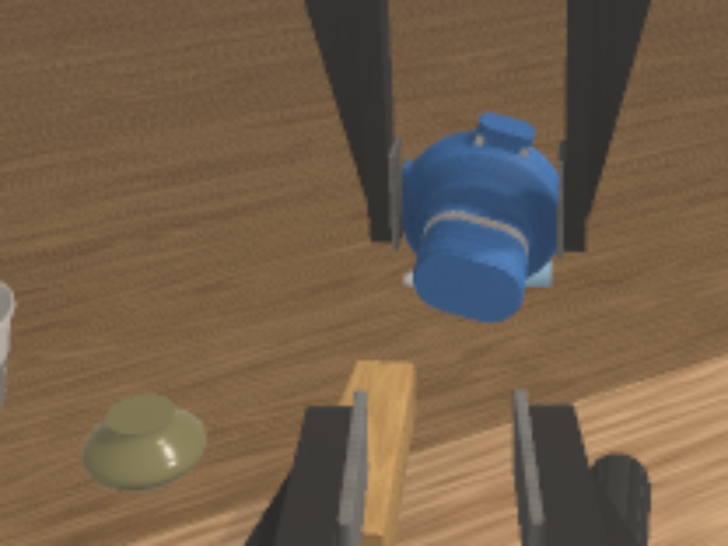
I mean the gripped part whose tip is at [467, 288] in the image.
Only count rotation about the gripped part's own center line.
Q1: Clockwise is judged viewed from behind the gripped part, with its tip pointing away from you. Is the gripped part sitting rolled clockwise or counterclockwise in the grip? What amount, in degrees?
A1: 15 degrees counterclockwise
